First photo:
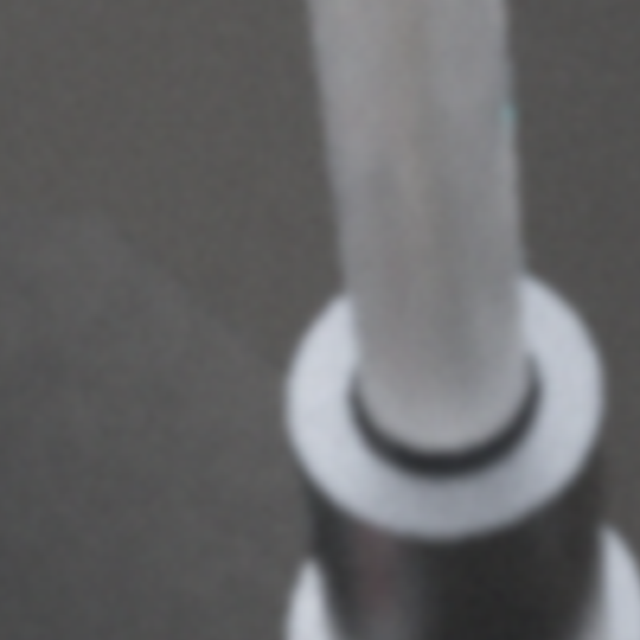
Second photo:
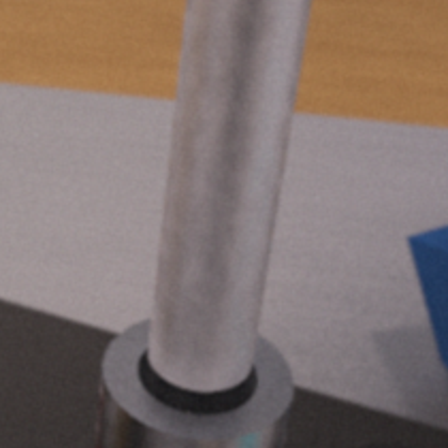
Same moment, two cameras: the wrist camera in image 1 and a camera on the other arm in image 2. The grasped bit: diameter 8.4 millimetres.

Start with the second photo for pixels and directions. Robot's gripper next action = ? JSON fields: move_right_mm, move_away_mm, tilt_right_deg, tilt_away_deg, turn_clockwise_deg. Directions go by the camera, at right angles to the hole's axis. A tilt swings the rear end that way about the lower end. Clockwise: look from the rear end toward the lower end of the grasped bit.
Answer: {"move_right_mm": 0.0, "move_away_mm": 0.0, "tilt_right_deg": 0, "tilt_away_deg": 0, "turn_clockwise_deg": 0}
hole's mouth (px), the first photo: (444, 393)
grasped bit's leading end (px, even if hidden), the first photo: (444, 381)
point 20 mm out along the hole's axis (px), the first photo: (422, 171)
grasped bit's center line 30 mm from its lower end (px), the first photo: (409, 32)
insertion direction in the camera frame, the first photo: [0.01, 0.65, 0.76]
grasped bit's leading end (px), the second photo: (198, 363)
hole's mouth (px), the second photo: (197, 373)
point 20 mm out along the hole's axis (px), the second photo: (224, 178)
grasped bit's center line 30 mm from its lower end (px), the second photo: (241, 50)
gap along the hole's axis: 1.2 mm
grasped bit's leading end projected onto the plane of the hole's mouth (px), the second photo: (197, 374)
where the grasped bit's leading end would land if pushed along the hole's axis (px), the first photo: (445, 393)
